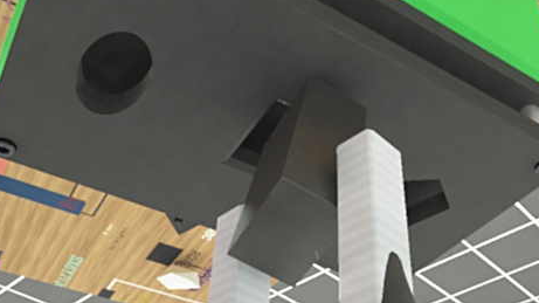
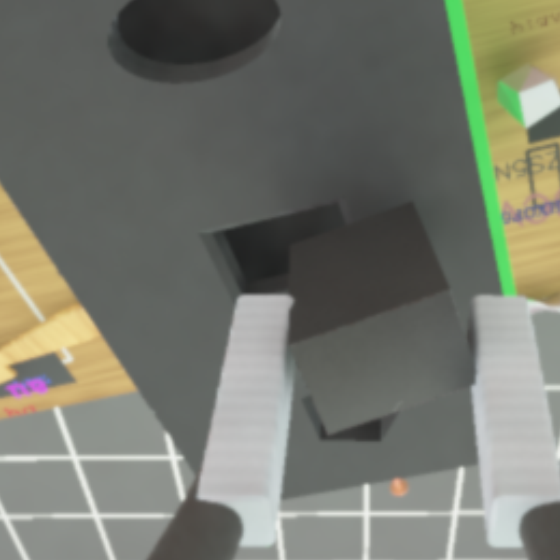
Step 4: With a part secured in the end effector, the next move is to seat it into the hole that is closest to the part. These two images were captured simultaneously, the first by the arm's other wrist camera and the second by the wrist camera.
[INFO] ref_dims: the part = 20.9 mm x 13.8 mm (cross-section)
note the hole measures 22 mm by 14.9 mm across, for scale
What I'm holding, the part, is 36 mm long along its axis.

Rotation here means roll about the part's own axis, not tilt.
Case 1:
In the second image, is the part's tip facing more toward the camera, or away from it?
Away

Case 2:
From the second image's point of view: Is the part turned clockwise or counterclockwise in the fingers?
Counterclockwise

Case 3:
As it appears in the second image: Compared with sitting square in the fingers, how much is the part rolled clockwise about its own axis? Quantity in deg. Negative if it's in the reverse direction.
-19

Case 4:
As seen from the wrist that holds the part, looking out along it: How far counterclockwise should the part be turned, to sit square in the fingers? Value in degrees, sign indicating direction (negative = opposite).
-19

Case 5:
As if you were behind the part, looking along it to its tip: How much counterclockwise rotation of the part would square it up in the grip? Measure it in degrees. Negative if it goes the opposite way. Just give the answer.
-19
